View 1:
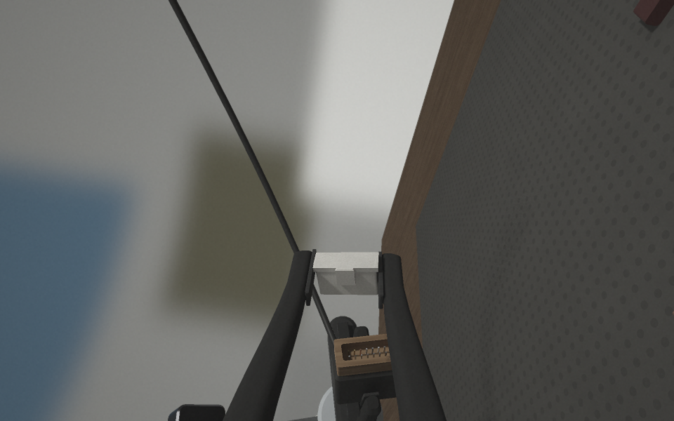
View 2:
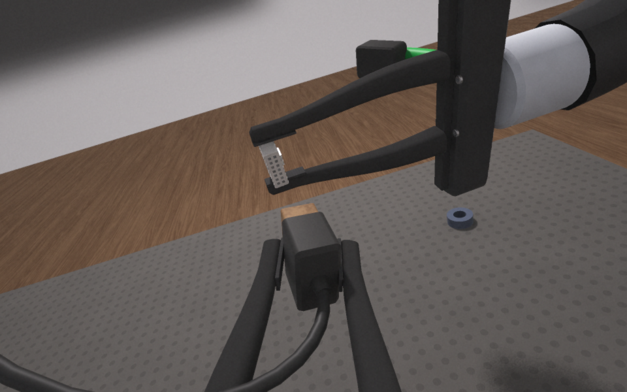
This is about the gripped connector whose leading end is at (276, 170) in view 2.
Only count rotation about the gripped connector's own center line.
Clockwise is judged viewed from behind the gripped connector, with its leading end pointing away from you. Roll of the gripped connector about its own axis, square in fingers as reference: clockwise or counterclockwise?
clockwise
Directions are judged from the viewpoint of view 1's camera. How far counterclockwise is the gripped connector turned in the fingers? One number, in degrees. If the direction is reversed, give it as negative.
-3
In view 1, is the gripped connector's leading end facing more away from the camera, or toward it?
away
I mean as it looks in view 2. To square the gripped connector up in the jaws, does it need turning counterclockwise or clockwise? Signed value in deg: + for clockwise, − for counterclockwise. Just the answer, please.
3
